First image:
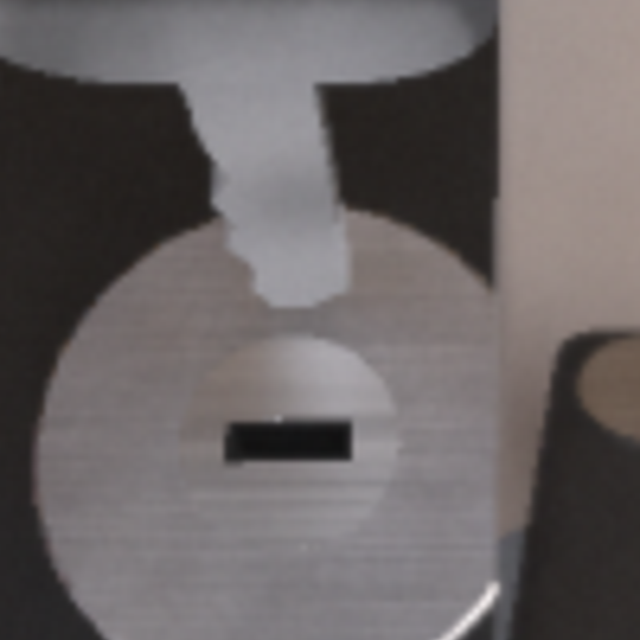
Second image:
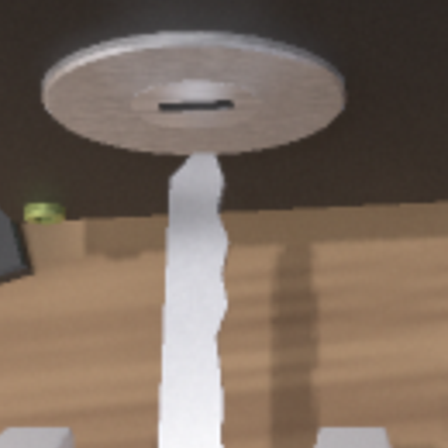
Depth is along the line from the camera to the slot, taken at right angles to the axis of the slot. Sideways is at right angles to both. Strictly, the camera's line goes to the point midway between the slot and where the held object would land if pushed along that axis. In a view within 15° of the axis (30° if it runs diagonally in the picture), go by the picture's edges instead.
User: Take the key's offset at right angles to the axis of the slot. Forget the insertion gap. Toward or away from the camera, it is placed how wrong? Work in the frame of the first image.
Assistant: Too far away from the camera

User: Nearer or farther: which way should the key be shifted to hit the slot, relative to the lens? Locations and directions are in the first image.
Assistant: Nearer

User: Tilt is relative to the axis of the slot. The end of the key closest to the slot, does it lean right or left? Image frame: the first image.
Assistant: It leans left.

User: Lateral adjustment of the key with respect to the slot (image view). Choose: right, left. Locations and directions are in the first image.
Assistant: Left

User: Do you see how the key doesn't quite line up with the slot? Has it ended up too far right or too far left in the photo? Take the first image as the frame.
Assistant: It's ended up too far right.

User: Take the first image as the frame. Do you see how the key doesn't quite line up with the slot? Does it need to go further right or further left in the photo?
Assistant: It needs to go further left.
